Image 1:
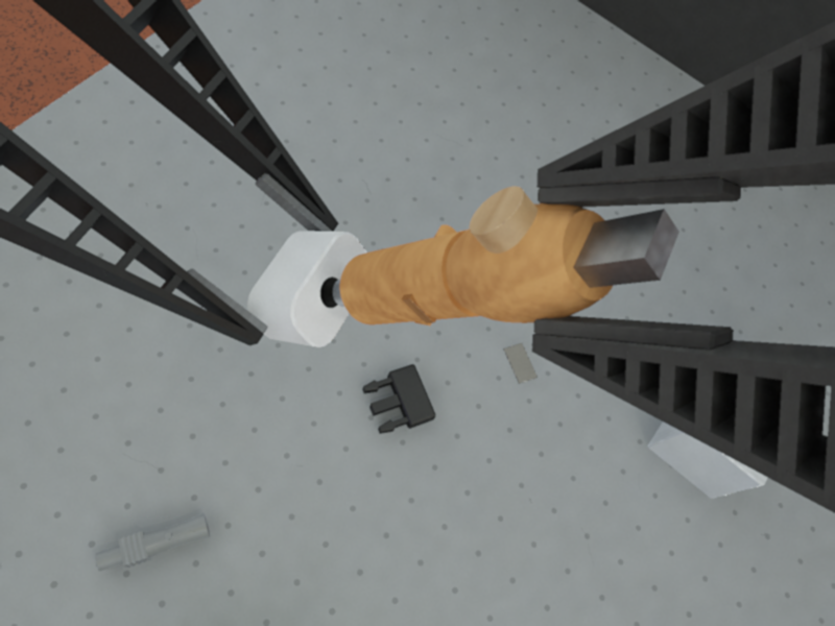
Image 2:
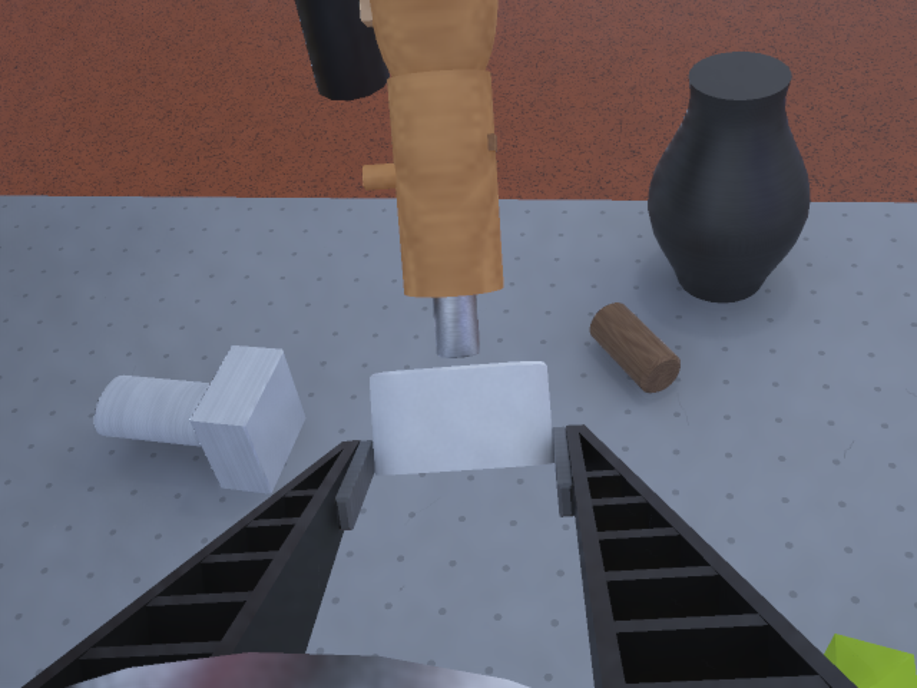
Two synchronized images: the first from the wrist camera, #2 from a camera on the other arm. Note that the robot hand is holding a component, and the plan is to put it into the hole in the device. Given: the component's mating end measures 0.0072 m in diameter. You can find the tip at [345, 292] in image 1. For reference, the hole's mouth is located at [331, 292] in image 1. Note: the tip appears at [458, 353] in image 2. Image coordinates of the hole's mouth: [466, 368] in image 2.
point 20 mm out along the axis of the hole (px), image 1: [395, 298]
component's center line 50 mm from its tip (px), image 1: [497, 269]
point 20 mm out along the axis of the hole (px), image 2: [458, 247]
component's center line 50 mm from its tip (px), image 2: [436, 38]
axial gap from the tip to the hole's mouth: 3 mm
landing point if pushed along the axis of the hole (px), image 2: [459, 369]
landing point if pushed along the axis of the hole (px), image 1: [337, 292]

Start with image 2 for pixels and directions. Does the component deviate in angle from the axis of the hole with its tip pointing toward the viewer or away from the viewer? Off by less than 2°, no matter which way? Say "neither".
away

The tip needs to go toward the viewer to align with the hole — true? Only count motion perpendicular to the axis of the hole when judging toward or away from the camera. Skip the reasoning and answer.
yes

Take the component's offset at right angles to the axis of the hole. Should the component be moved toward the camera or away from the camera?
toward the camera
